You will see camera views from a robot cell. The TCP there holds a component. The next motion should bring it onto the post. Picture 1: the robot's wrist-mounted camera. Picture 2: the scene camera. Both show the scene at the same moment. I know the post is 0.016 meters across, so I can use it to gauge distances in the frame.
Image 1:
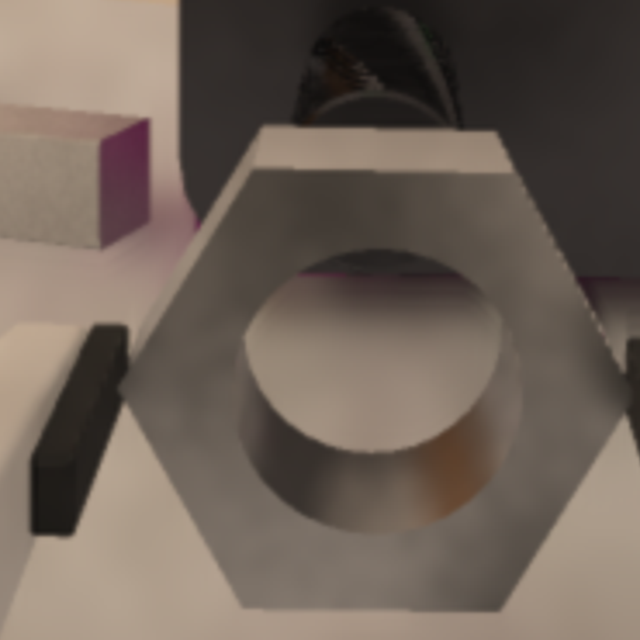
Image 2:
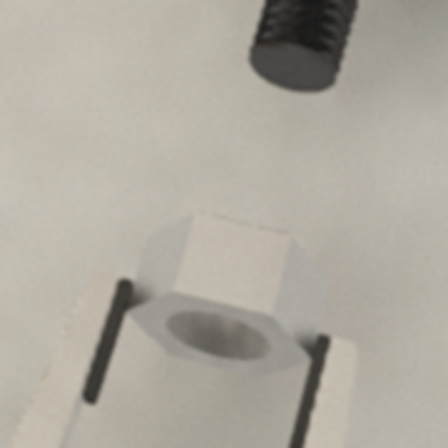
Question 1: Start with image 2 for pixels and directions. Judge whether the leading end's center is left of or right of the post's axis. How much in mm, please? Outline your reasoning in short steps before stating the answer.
Leading end at (238, 257), post at (291, 71)
Gap along the axis ≈ 34.2 mm
Pushed straight on, it lands at (293, 71)
Its miss has a component of 1.8 px right
Scale that way ≈ 6.0 px/mm
Offset = 1.8 / 6.0 = 0.3 mm
Answer: 0.3 mm right
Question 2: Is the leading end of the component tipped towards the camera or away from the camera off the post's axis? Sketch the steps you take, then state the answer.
If it were straight, the component would be seen about 69° from end-on
It's seen about 65° from end-on
Its rear end leans 69 - 65 = 4° towards the camera, so its leading end points away from the camera
Answer: away
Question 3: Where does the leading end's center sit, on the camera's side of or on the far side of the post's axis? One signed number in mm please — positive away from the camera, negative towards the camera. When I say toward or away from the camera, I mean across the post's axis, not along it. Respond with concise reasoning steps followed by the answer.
Image 2: leading end at (238, 257), post at (291, 71)
Image 1: leading end at (373, 325), post at (375, 182)
Let g be the gap along the axis, d the offset away from image 2's camera, and s the offset to the right in image 2
s ≈ 0.3 mm
In image 2 it looks 30.4 mm out along the axis: 0.89 g + 0.46 d = 30.4
In image 1 it looks 9.1 mm out along the axis: 0.26 g + 0.96 d + 0.04 s = 9.1
Solving: g = 34.0 mm, d = 0.3 mm
Answer: 0.3
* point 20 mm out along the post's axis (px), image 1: (371, 257)
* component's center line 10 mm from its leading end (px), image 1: (376, 373)
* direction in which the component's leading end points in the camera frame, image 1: [-0.04, -0.07, 1.00]
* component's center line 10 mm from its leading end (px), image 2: (223, 314)
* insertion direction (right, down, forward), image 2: [0.28, -0.83, 0.48]
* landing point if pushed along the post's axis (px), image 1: (378, 183)
